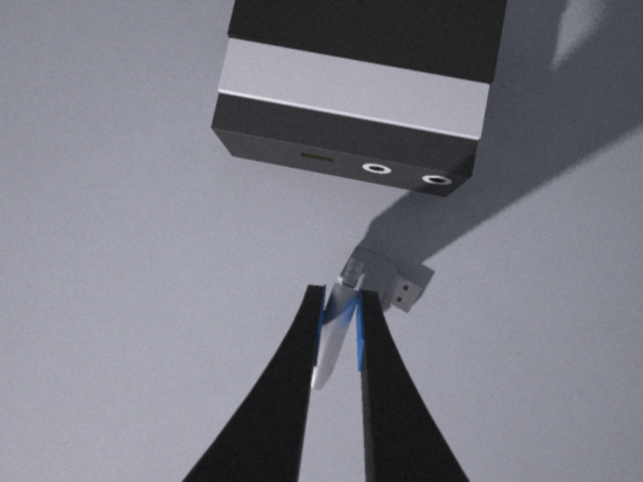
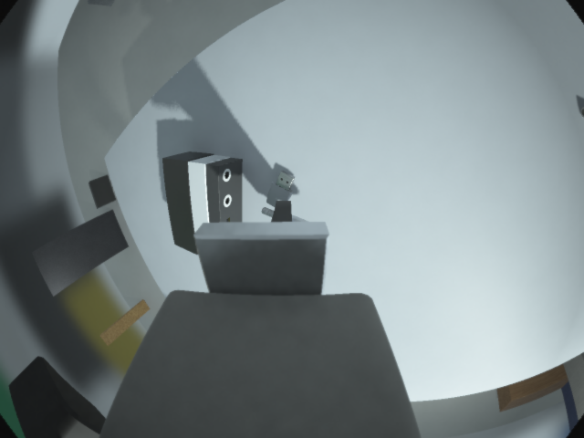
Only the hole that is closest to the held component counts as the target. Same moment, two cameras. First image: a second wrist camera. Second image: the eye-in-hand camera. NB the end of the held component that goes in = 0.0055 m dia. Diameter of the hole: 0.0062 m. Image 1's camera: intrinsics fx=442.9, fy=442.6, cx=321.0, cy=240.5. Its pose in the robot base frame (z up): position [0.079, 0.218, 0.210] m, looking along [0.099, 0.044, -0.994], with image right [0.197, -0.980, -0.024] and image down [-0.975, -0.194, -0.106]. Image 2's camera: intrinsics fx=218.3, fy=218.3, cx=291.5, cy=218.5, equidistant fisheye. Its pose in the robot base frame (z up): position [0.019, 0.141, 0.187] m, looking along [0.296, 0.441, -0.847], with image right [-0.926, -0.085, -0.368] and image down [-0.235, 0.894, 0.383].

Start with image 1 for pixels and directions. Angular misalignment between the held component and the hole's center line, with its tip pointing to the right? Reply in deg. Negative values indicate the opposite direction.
8.7
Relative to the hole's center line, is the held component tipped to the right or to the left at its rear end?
Left
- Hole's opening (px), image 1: (376, 168)
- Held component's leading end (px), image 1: (358, 258)
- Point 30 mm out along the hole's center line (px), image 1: (361, 247)
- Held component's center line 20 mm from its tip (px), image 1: (339, 310)
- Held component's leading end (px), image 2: (262, 209)
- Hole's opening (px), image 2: (227, 200)
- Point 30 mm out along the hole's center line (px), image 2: (258, 208)
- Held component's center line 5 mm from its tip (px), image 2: (268, 212)
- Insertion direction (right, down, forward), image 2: [-0.93, -0.23, 0.30]
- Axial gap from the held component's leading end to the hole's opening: 34.0 mm
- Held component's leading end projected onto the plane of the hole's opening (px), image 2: (227, 201)
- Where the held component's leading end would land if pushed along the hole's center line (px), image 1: (375, 168)
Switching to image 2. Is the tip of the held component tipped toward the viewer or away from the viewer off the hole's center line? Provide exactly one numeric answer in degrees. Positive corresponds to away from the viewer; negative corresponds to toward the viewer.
-3.9
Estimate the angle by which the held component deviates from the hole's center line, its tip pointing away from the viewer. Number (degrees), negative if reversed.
-3.9
